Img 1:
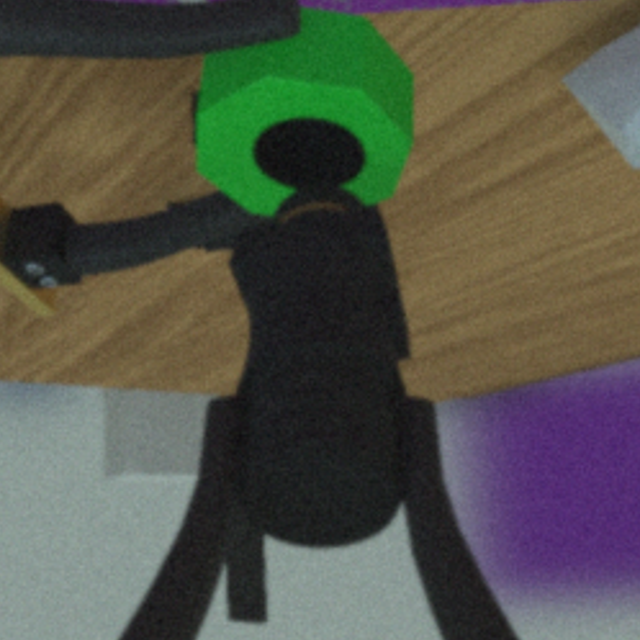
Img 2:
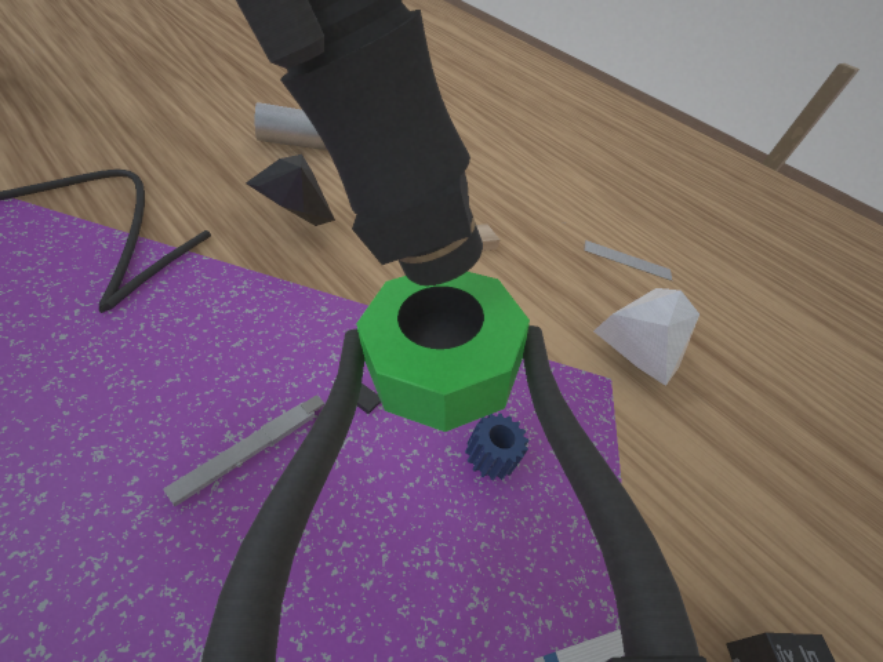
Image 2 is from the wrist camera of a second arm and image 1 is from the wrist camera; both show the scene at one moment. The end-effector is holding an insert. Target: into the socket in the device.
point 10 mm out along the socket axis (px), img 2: x=440, y=291
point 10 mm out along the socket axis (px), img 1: x=306, y=193
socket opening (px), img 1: x=309, y=156
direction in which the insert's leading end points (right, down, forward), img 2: [0.36, 0.70, 0.62]
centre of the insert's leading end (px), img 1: x=322, y=227
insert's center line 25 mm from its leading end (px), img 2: x=407, y=177
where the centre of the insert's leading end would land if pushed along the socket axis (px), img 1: x=326, y=158
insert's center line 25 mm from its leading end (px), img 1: x=322, y=300
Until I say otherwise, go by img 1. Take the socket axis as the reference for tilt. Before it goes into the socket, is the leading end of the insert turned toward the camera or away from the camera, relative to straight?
away
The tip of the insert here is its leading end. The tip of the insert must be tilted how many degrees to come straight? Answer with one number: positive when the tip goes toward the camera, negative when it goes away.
+21°
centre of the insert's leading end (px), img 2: x=444, y=260
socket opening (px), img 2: x=440, y=315
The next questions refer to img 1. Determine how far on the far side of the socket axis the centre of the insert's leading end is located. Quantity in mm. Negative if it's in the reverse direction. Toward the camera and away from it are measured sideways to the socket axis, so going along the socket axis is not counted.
0
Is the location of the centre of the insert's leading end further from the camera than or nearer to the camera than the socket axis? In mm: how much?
0 mm
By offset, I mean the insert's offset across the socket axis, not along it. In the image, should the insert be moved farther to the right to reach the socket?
No
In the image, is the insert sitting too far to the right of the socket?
Yes
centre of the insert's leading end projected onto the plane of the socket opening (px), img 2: x=445, y=306
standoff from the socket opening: 18 mm
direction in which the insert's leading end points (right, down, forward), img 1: [0.01, -0.75, 0.66]
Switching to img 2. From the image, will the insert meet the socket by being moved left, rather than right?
Yes
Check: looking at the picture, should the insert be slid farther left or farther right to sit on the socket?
Farther left
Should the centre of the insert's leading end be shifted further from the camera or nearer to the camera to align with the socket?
nearer
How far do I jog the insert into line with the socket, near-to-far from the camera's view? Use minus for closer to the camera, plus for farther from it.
-4 mm
